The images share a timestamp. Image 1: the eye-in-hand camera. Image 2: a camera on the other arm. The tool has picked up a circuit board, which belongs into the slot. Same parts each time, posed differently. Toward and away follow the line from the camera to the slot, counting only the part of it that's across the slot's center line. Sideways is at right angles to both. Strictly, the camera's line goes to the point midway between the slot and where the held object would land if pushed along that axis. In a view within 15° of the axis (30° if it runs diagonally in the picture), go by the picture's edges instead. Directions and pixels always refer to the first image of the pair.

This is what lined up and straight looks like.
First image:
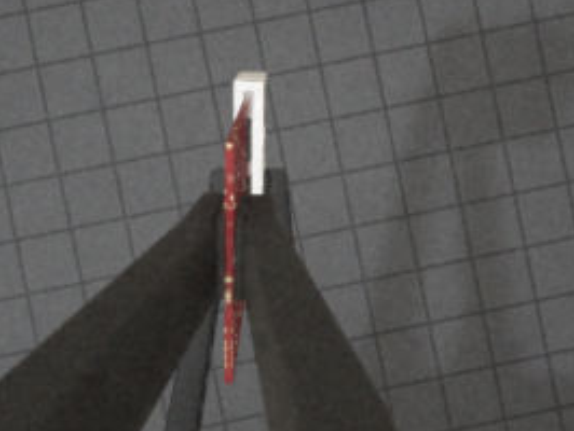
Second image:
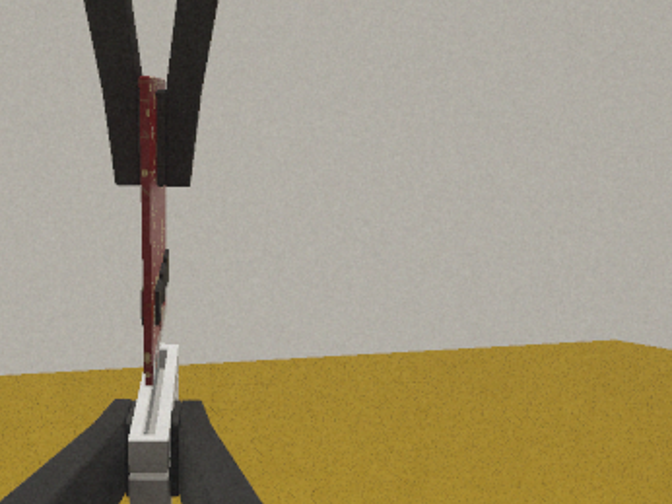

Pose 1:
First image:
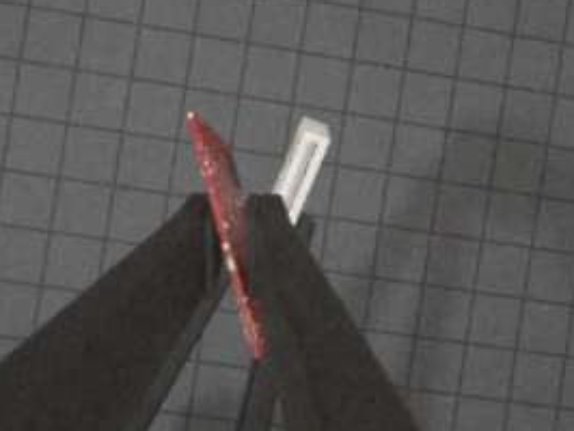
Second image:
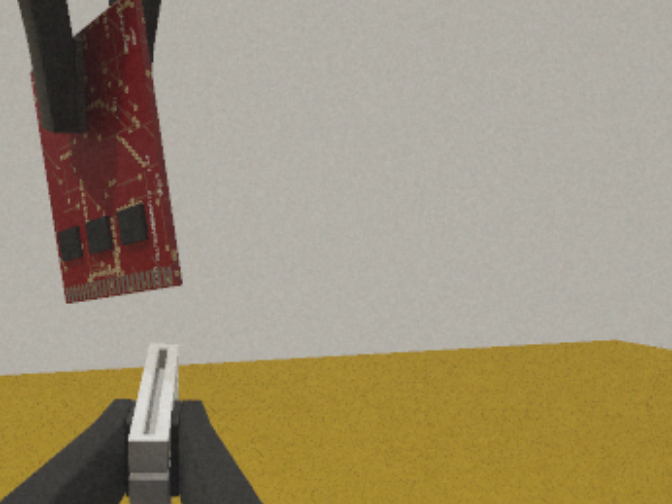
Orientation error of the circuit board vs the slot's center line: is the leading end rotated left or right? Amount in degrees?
4 deg right

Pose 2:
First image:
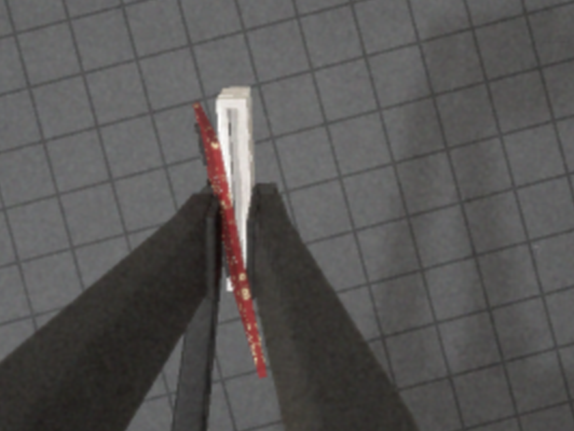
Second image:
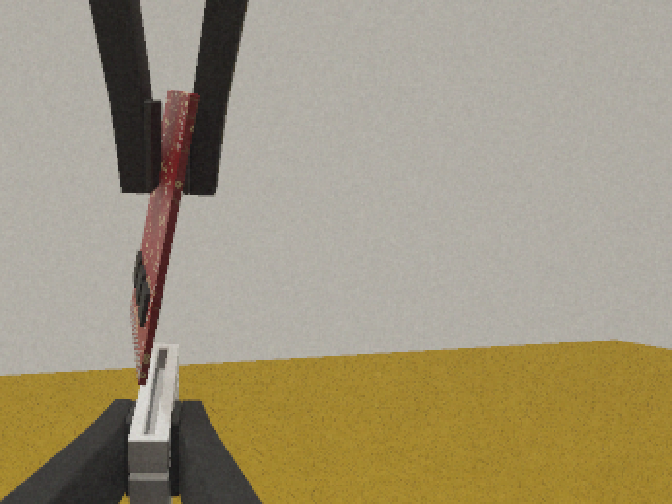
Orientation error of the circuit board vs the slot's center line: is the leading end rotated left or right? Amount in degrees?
10 deg left

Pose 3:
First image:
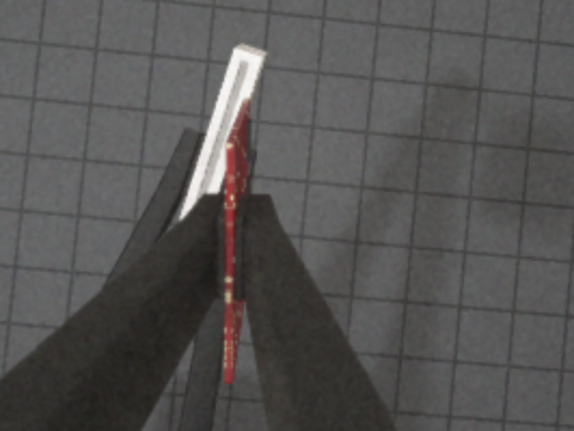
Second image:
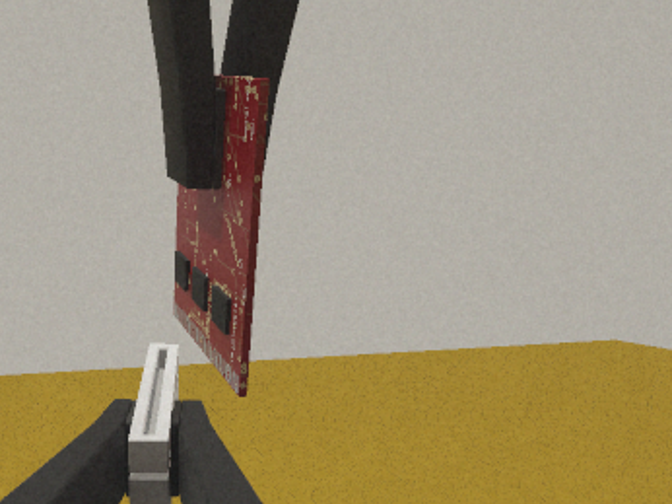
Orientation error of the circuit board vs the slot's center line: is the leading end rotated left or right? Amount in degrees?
1 deg left

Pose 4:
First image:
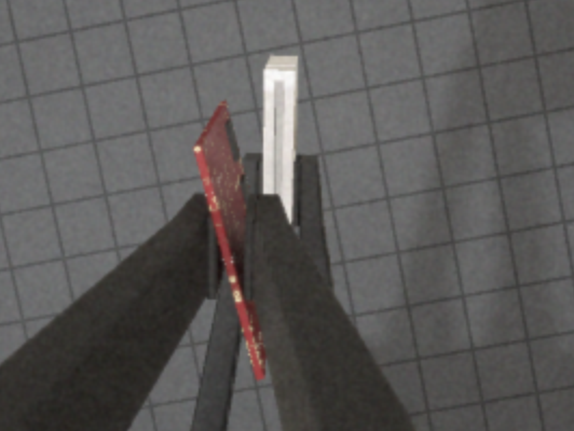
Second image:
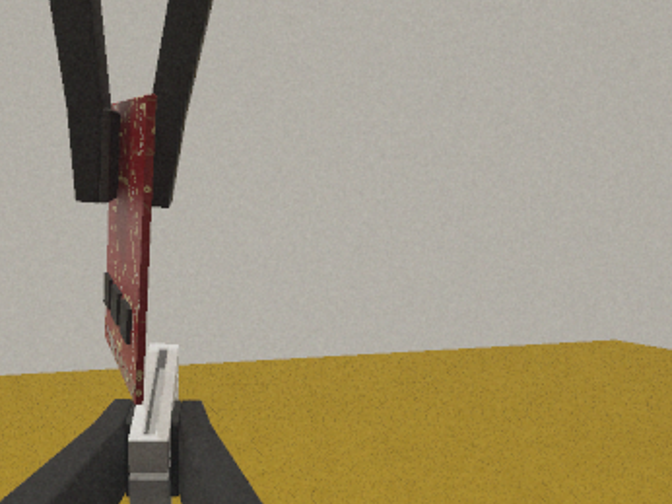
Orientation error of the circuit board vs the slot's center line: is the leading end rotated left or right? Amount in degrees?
2 deg left

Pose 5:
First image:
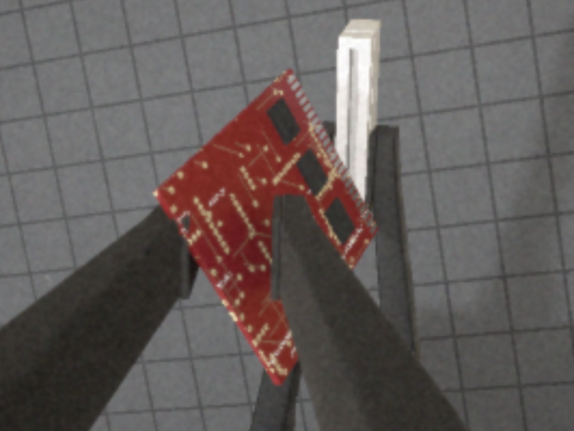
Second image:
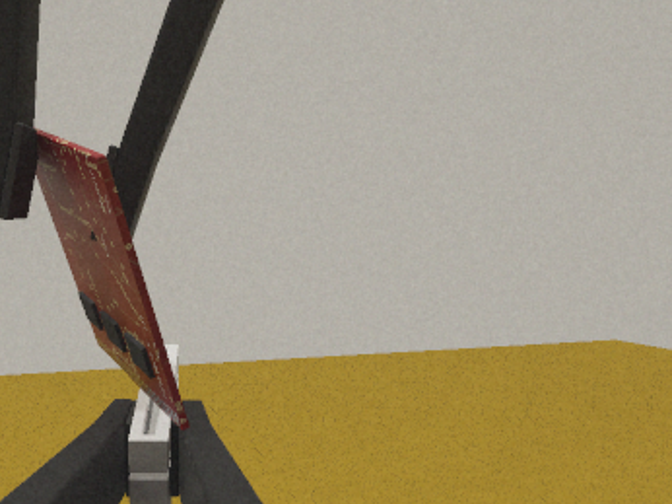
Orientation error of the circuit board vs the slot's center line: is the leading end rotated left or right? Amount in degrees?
9 deg right
